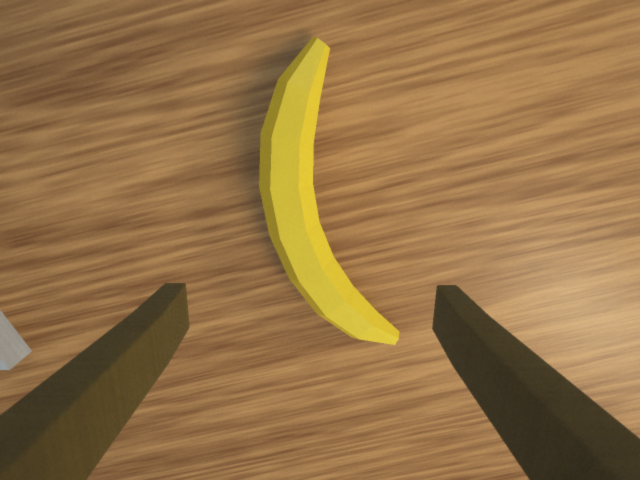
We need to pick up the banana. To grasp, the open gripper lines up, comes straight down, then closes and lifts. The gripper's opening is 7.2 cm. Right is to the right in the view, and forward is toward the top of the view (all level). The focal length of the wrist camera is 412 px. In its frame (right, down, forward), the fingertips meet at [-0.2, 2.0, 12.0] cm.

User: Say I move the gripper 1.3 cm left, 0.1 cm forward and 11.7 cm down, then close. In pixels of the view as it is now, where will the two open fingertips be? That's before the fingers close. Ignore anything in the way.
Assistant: [226, 209] and [354, 211]

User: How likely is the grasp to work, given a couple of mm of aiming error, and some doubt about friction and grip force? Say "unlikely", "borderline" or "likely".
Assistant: borderline
